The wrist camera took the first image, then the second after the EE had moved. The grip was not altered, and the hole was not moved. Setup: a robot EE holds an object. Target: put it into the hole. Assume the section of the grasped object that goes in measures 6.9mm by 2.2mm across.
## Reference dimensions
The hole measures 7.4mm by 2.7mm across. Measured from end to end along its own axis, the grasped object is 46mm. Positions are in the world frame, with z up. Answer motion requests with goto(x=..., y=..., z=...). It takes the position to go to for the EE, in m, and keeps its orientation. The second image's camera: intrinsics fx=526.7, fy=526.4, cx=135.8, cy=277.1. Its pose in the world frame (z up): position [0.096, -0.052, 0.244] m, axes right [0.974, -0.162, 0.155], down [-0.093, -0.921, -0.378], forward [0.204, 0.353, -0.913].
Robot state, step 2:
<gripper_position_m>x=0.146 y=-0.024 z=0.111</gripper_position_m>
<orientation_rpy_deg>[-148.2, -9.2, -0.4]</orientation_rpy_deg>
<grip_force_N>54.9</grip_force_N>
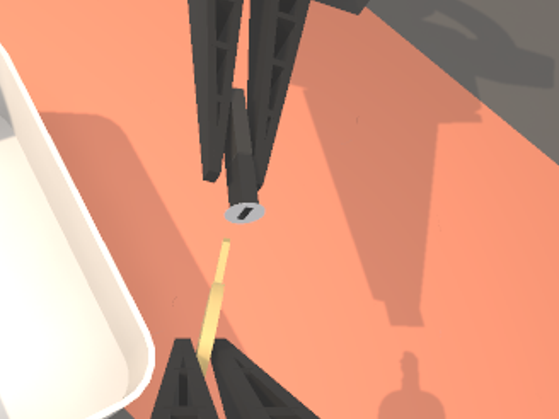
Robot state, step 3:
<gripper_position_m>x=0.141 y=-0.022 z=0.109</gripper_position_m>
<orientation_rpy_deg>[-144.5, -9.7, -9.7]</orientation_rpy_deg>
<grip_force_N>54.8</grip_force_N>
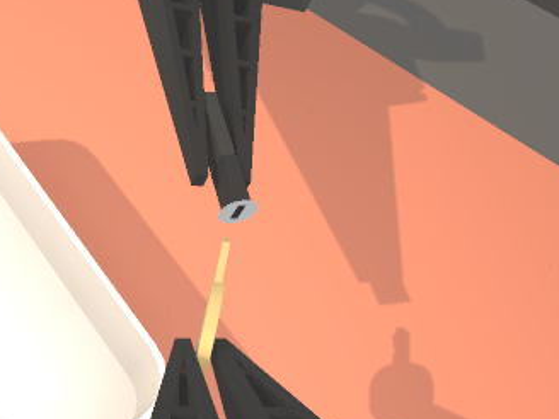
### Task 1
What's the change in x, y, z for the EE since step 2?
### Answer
x=-0.005 y=0.002 z=-0.002
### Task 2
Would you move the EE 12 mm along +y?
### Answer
goto(x=0.141, y=-0.010, z=0.109)
